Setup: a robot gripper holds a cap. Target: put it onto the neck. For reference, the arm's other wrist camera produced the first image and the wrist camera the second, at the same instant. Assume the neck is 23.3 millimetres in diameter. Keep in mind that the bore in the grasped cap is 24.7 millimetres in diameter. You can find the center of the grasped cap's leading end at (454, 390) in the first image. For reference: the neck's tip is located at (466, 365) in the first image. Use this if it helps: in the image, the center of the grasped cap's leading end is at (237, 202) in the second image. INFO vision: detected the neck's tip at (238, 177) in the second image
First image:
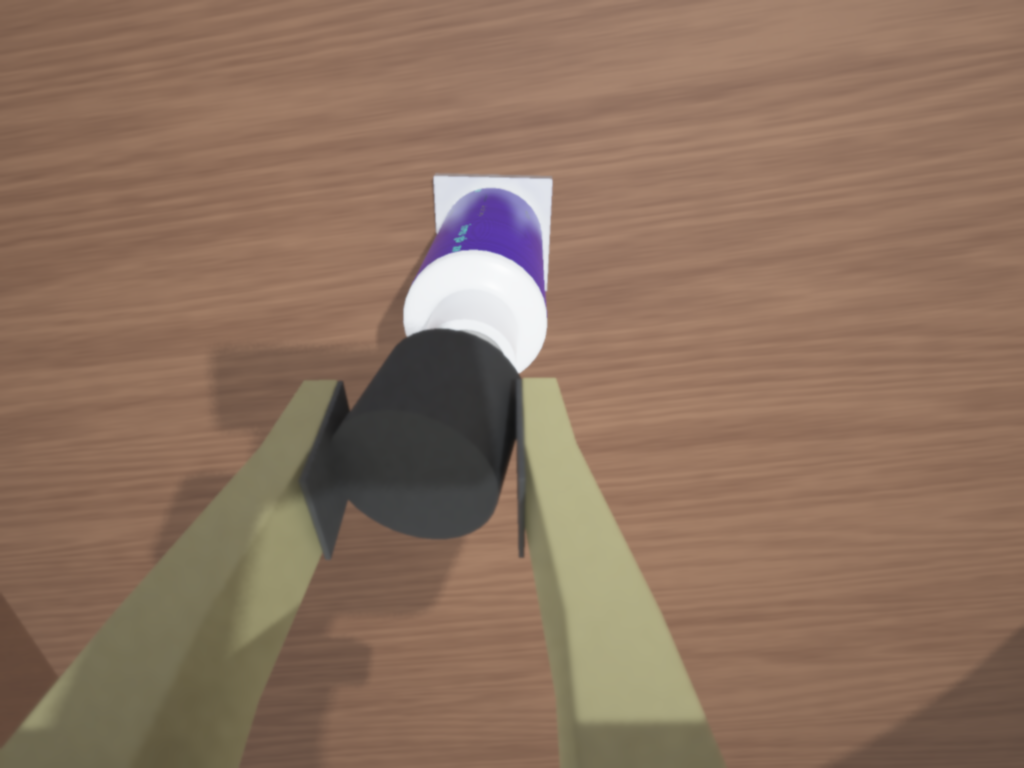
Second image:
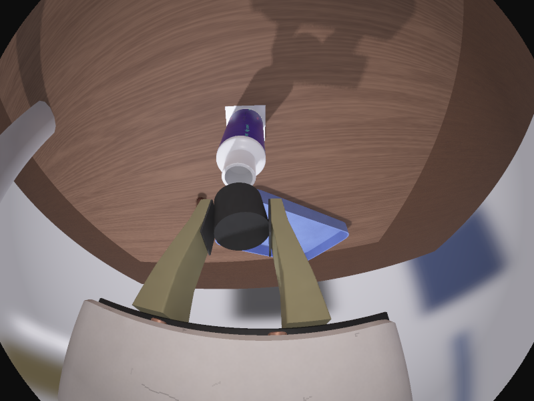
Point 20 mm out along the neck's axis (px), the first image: (456, 413)
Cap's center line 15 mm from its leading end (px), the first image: (431, 438)
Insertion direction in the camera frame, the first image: [0.03, -0.52, 0.86]
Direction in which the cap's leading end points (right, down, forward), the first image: [0.19, -0.57, 0.80]
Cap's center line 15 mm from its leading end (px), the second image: (240, 219)
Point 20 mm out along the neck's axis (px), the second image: (236, 198)
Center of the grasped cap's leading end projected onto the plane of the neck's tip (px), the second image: (239, 183)
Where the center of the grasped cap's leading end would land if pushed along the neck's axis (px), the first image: (464, 347)
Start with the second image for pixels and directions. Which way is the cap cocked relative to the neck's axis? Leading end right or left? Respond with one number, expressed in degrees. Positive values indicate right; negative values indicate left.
-8
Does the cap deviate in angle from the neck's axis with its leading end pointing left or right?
Left
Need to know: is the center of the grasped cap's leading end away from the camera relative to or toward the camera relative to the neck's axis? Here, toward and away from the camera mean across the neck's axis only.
Away
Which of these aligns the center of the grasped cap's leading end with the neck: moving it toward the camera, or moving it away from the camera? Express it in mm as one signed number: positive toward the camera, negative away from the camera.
4.6
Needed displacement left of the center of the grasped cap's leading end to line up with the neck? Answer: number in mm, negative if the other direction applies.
1.2
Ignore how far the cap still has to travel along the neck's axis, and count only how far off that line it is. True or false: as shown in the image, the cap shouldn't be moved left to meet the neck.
False
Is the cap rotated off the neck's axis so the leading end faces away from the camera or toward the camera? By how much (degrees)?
6° away
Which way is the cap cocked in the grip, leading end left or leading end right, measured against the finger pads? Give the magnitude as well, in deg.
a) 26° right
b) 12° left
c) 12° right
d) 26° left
b
